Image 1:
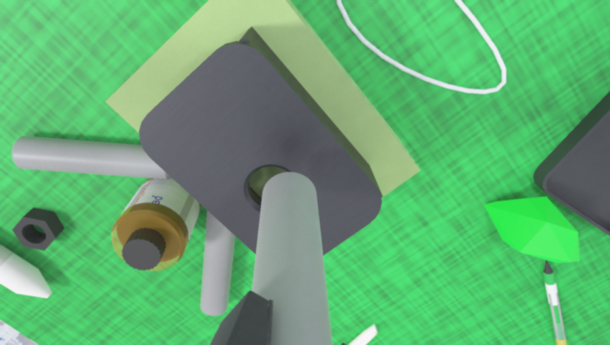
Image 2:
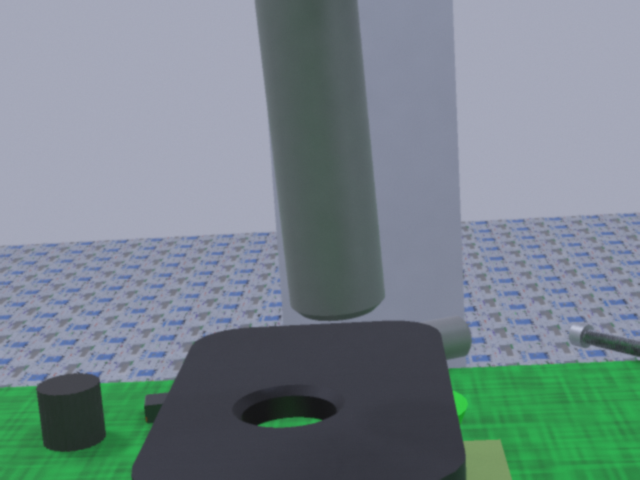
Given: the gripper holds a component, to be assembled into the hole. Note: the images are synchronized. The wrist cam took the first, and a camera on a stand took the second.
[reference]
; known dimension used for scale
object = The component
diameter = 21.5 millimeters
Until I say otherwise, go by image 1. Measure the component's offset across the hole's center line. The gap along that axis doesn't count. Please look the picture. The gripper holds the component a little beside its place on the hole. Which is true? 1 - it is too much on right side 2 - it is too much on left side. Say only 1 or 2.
1
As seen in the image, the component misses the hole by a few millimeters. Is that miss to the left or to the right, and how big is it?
To the right, 7.7 mm
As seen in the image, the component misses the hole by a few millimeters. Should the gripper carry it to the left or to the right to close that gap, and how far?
To the left, 7.7 mm
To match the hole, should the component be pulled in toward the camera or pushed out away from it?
Pushed out
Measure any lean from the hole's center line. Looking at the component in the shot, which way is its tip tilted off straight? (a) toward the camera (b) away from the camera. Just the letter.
a
